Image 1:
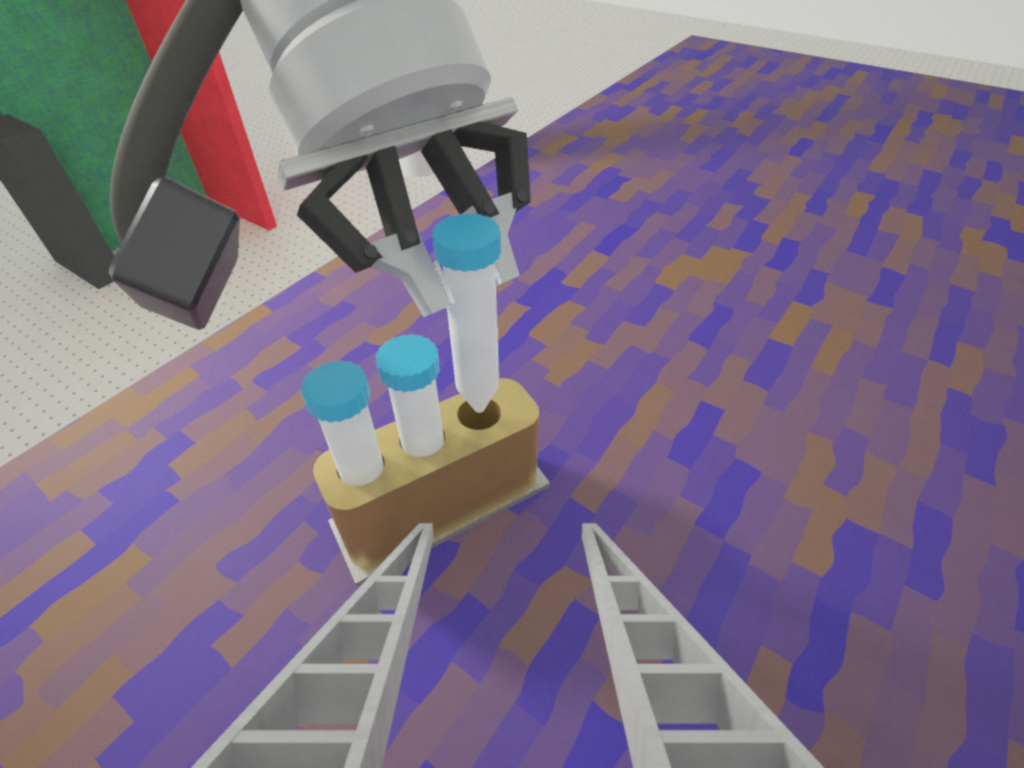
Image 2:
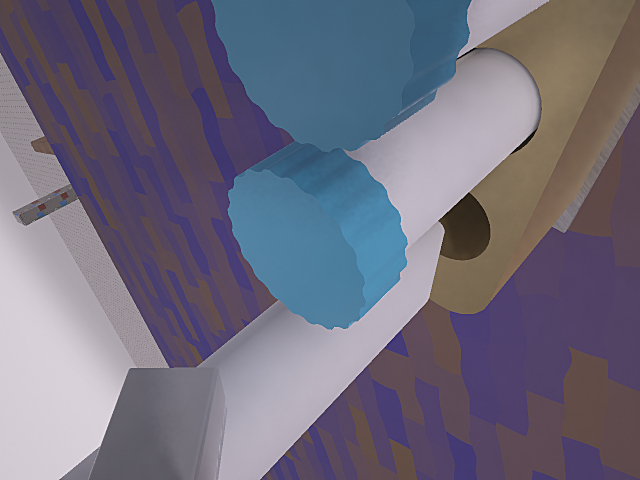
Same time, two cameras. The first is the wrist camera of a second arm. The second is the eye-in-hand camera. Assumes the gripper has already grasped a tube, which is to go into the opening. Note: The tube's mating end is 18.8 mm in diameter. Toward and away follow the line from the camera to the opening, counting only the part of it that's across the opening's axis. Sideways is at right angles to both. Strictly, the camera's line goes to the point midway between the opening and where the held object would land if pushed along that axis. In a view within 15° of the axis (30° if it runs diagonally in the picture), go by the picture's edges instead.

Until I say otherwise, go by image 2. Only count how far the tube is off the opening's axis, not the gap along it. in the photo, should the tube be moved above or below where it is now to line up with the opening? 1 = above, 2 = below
2
